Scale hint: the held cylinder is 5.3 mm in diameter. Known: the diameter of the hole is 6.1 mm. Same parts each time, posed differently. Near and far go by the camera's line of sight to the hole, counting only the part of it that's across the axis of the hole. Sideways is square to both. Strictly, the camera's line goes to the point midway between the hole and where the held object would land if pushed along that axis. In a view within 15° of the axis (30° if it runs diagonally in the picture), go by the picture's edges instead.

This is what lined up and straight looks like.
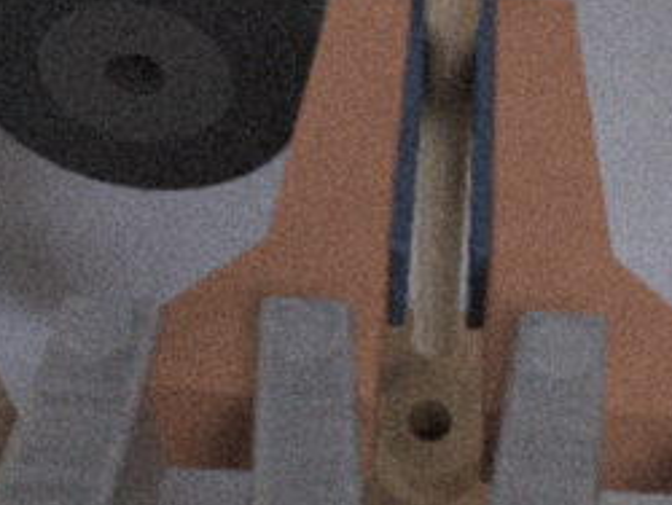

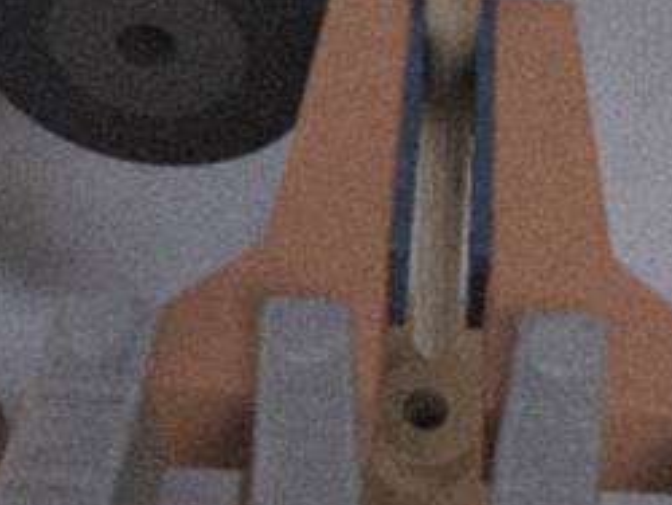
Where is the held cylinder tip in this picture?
[434, 341]
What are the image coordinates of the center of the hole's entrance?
[425, 408]
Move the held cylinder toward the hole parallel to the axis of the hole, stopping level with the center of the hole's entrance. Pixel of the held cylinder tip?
[425, 406]
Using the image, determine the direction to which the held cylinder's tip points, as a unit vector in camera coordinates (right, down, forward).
[-0.04, 0.78, 0.62]

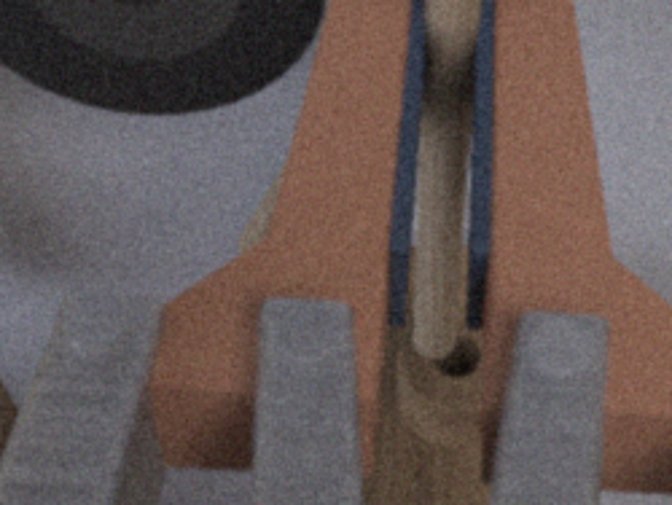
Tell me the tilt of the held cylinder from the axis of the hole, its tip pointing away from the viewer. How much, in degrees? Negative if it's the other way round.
0
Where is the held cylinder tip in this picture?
[434, 341]
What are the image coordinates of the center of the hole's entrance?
[456, 355]
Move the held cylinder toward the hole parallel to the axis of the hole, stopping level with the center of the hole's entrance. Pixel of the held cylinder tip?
[433, 351]
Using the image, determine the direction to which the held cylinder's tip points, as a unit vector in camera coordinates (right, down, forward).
[-0.04, 0.78, 0.62]

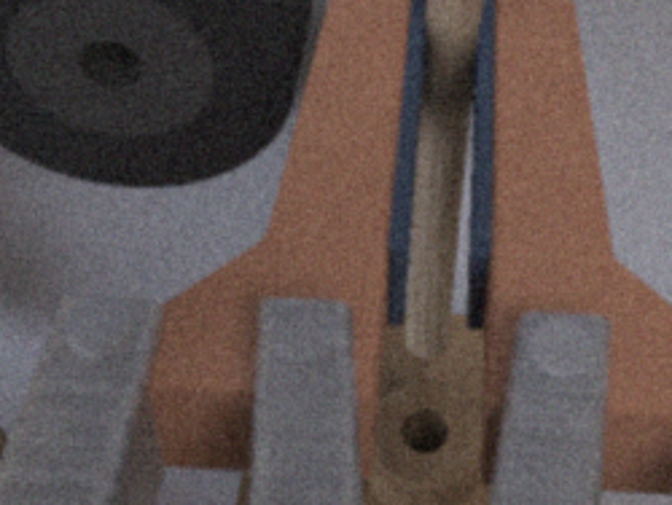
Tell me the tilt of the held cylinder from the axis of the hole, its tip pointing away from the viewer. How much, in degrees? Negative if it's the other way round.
0
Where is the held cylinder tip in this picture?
[426, 341]
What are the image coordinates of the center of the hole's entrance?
[425, 430]
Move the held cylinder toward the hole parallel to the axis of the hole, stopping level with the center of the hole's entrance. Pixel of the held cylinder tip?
[424, 391]
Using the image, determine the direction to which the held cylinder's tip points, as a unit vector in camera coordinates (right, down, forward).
[-0.06, 0.78, 0.62]

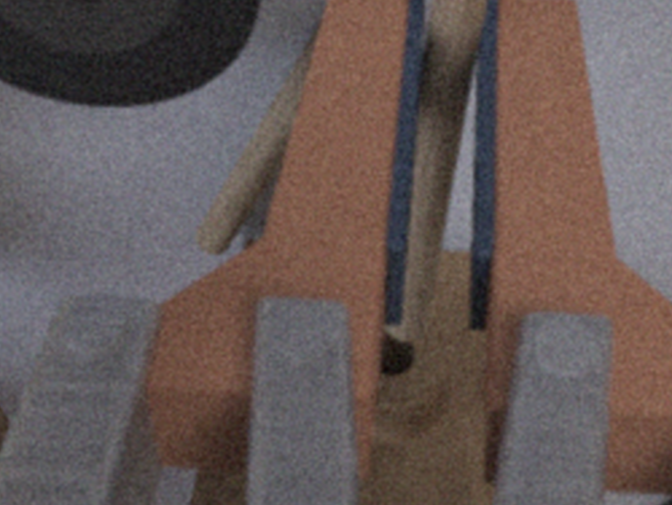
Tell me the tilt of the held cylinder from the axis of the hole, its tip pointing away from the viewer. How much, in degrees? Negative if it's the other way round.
3
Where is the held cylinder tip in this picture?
[406, 323]
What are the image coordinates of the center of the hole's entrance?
[392, 354]
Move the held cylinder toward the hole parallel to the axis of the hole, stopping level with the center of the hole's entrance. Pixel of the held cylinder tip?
[405, 350]
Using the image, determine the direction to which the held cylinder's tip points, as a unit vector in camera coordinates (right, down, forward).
[-0.11, 0.74, 0.66]

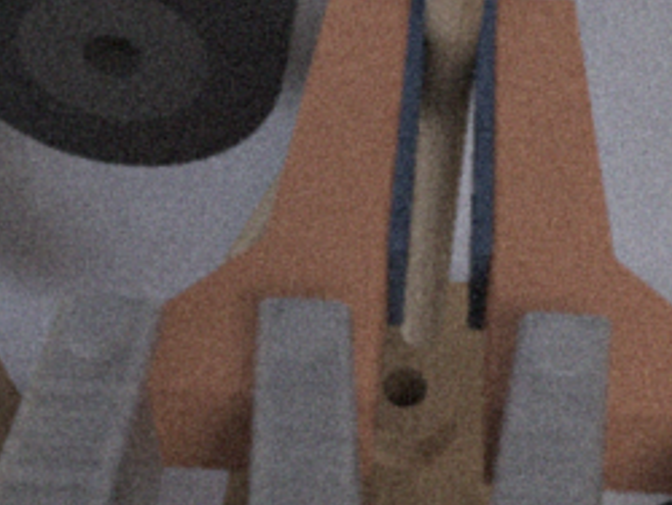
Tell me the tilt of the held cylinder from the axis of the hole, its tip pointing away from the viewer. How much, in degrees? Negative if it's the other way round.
0
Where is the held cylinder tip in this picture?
[421, 330]
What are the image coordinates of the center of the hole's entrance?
[405, 387]
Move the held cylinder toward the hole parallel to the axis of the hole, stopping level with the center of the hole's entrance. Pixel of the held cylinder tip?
[417, 412]
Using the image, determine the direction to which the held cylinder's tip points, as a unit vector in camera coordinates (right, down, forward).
[-0.08, 0.76, 0.65]

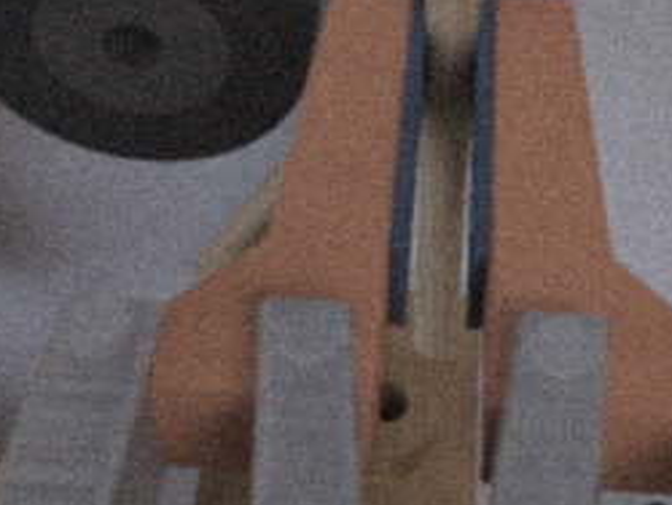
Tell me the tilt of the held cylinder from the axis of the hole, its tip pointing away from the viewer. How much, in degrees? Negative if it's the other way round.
-1
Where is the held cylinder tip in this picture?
[434, 341]
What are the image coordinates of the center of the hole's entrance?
[385, 401]
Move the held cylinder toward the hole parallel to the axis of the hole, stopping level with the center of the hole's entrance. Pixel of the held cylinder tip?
[415, 418]
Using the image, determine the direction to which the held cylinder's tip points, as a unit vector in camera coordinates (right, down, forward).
[-0.04, 0.78, 0.62]

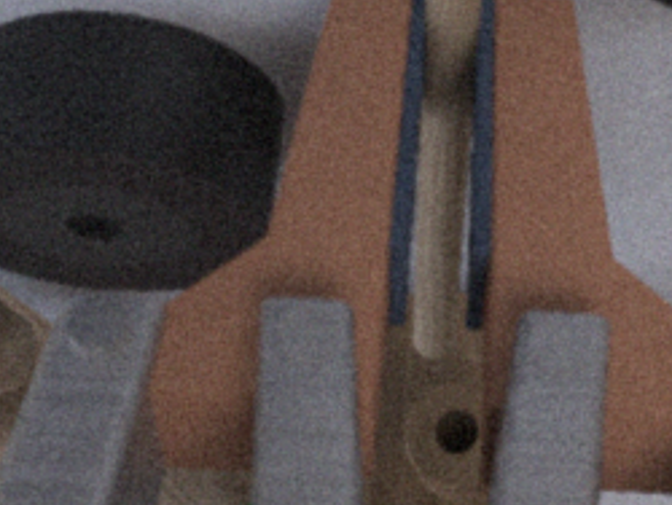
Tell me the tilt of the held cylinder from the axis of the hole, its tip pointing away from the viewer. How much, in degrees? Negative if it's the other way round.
-11
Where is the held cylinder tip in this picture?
[434, 341]
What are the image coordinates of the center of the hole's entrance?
[456, 431]
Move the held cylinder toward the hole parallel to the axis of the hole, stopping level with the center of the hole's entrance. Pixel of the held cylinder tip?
[459, 407]
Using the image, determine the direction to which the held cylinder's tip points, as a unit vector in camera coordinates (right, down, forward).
[-0.04, 0.78, 0.62]
